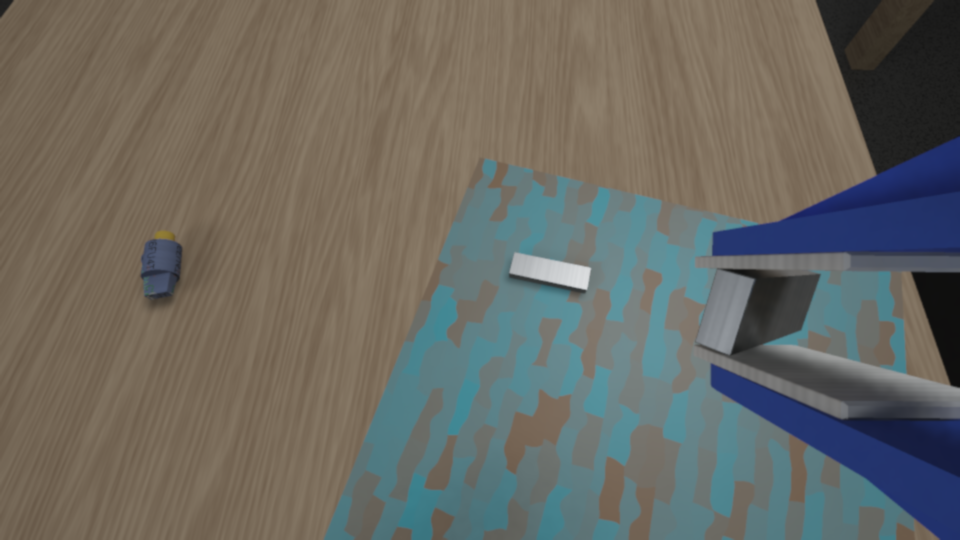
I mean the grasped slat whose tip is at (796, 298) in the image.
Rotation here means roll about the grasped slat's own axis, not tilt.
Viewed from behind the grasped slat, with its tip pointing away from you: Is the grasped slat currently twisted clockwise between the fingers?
Yes
